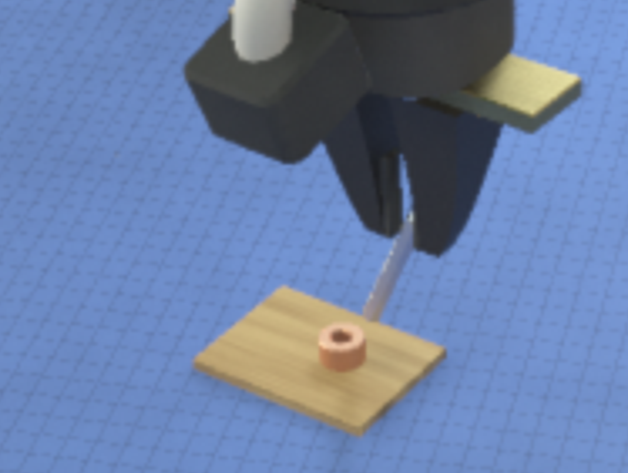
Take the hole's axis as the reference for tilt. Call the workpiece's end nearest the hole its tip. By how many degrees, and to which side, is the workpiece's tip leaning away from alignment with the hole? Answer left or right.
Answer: 19 degrees, left
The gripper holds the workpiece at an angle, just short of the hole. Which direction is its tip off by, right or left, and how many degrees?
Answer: Left, 19 degrees
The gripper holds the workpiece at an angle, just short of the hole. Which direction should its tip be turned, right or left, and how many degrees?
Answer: Right, 19 degrees
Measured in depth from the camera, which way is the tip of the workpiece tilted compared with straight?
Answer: Away from the camera
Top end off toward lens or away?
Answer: toward
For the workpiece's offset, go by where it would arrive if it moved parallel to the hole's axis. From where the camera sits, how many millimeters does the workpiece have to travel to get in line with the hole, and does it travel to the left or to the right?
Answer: 8.8 mm, to the left
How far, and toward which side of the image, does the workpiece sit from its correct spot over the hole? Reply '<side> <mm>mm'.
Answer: right 8.8mm
